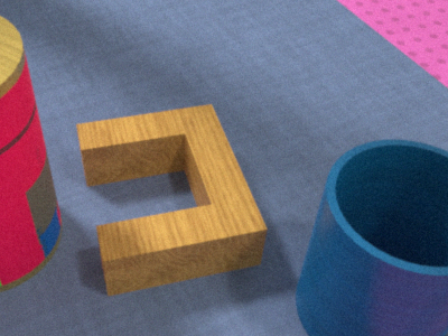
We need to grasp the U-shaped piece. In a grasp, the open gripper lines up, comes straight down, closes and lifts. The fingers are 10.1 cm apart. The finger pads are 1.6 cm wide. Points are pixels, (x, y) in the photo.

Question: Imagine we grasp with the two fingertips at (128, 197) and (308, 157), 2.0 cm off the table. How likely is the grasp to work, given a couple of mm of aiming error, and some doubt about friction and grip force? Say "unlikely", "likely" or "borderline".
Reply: likely
